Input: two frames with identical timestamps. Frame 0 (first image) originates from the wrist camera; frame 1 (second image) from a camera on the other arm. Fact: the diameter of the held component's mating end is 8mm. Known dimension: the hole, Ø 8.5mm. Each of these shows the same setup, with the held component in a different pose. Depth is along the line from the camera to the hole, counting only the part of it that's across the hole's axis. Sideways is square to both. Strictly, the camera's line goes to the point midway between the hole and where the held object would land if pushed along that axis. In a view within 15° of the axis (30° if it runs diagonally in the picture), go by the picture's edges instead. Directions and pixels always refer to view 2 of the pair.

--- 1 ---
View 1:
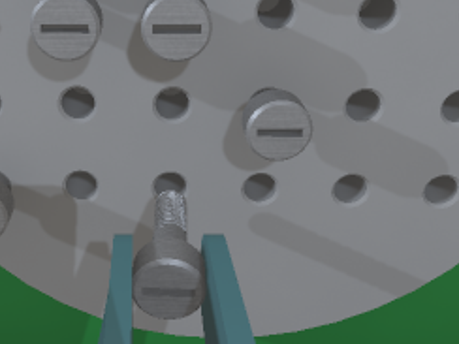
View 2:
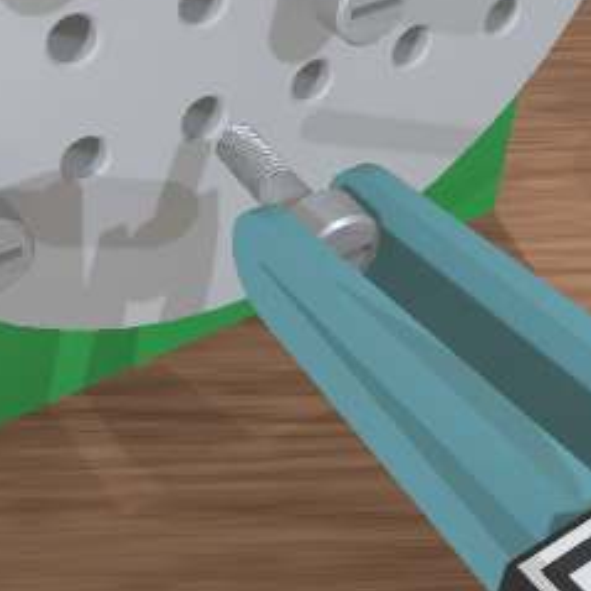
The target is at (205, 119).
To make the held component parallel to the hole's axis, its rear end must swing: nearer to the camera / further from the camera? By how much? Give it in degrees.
1° further
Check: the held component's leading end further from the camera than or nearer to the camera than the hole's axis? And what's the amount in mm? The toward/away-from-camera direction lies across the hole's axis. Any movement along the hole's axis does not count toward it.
1.3 mm nearer
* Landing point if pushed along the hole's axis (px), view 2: (204, 113)
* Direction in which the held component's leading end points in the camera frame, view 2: [-0.47, -0.57, 0.67]

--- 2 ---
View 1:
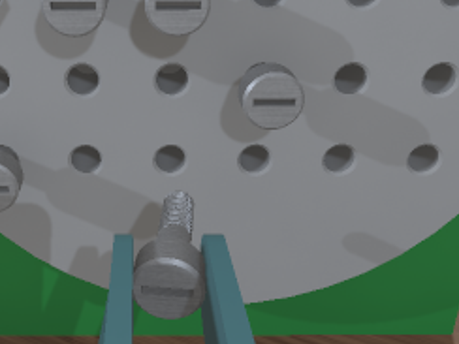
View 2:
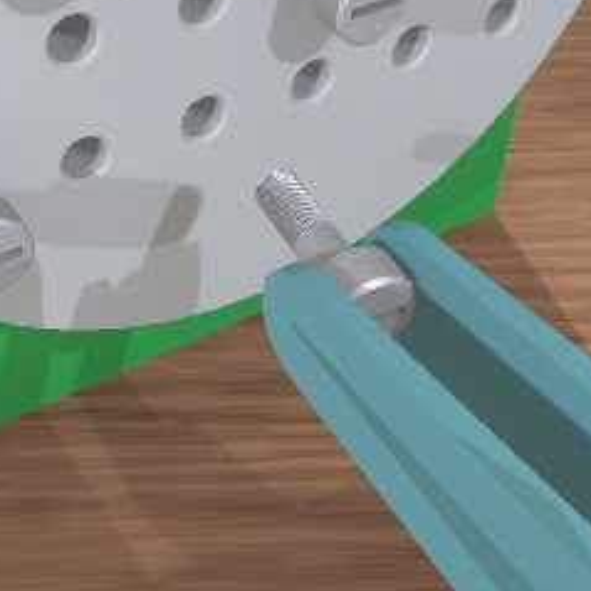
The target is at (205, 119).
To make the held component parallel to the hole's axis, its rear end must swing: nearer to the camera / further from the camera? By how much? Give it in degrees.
5° further
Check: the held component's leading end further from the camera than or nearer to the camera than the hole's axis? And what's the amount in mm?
1.5 mm further
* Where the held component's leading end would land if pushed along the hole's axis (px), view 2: (209, 123)
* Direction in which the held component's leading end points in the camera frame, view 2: [-0.38, -0.60, 0.71]

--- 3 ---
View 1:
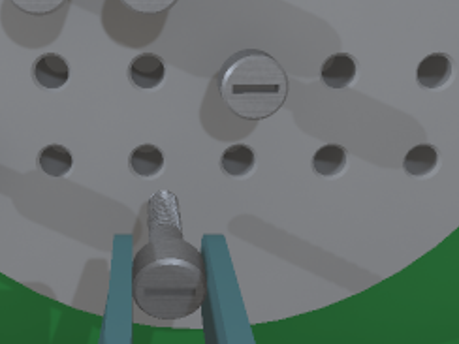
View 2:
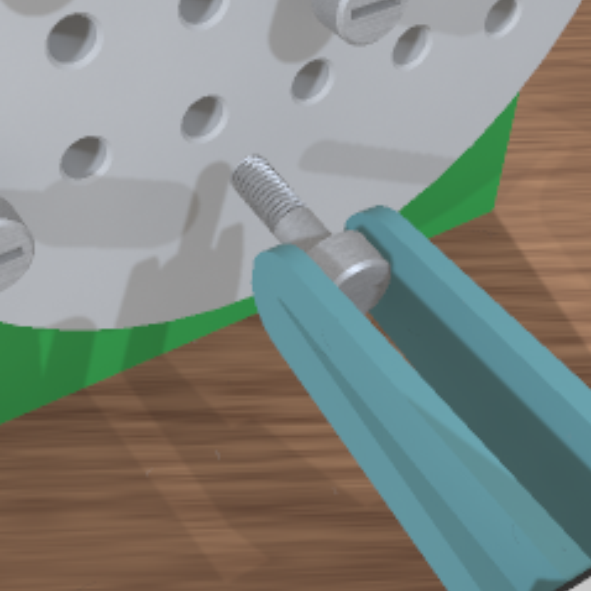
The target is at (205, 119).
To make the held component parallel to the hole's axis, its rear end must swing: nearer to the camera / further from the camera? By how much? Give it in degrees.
5° nearer
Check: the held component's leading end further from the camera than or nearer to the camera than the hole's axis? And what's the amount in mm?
8.5 mm further
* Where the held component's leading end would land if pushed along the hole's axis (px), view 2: (223, 146)
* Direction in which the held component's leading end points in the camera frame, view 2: [-0.50, -0.63, 0.59]
